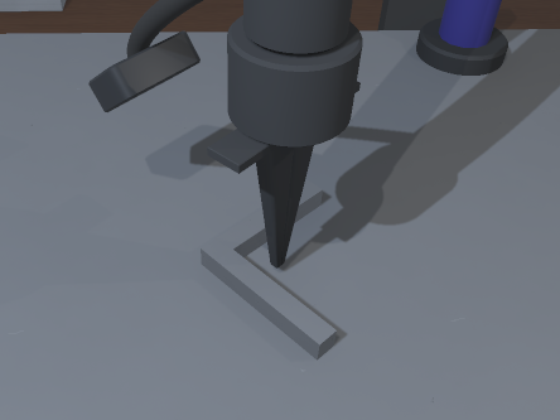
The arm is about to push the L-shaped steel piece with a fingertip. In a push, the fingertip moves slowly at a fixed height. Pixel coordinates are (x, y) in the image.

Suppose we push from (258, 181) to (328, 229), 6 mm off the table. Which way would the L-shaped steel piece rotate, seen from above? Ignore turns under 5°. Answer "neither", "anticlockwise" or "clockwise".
clockwise
